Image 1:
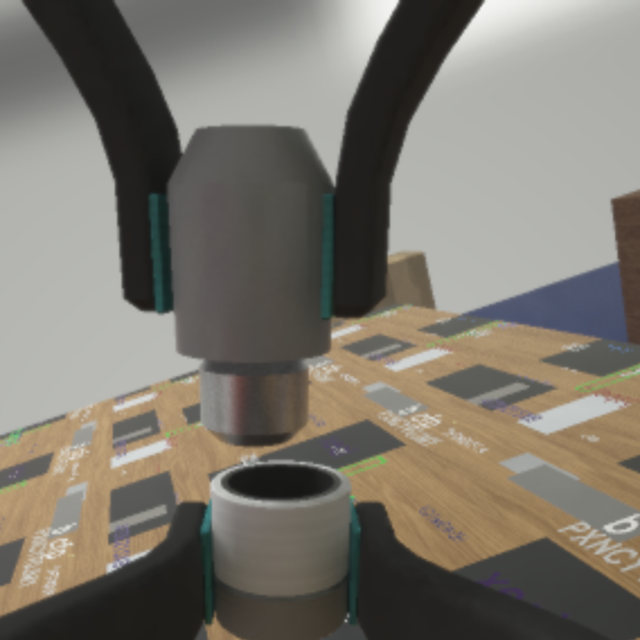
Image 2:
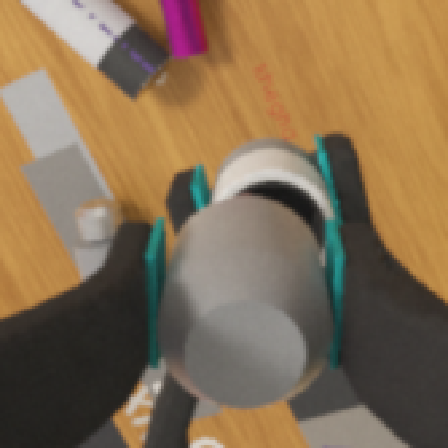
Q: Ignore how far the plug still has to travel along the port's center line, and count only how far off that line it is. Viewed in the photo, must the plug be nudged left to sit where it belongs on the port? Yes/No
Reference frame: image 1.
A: No
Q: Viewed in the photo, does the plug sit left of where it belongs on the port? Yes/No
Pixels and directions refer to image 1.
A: Yes
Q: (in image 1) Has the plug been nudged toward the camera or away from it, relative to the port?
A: Away from it
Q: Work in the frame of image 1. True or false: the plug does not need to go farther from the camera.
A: True
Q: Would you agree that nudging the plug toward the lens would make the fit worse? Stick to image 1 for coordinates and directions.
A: No
